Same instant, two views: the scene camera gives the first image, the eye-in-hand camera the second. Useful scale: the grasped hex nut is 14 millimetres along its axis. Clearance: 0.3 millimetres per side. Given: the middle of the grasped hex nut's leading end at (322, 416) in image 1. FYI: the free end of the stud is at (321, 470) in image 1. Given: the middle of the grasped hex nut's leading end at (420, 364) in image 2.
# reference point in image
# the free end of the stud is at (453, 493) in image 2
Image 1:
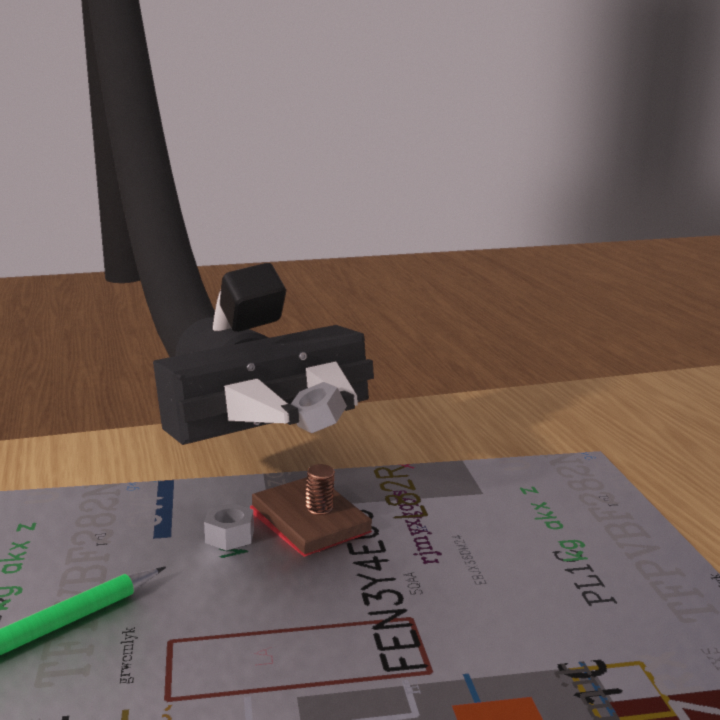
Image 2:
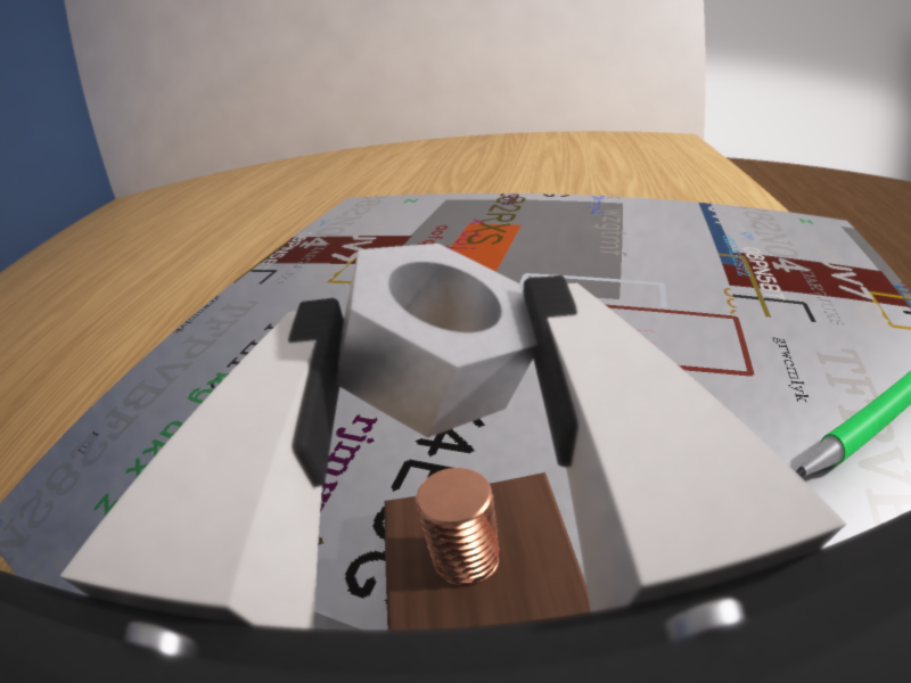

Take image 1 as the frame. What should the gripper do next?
Tilt the grasped hex nut's tail end 25.5° right and 5.0° farther from the camera, pivoting on its leading end. Move the grasped hex nut 2.1 mm closer to the camera. Then guide it straight on.
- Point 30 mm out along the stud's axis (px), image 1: (322, 423)
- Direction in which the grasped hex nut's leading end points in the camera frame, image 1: [0.38, 0.82, 0.43]
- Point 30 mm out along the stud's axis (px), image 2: (429, 371)
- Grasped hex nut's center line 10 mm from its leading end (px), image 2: (438, 314)
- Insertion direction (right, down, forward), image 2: [0.13, 0.85, 0.50]
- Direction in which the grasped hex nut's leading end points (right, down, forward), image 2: [-0.30, 0.75, 0.59]
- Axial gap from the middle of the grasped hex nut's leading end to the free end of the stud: 32.9 mm
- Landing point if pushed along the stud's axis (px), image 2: (449, 501)
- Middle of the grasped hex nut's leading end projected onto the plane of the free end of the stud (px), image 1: (320, 468)
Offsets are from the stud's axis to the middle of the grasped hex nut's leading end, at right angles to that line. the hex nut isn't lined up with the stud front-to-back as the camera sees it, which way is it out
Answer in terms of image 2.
forward, toward the camera
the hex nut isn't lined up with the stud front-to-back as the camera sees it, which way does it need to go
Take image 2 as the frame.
back, away from the camera
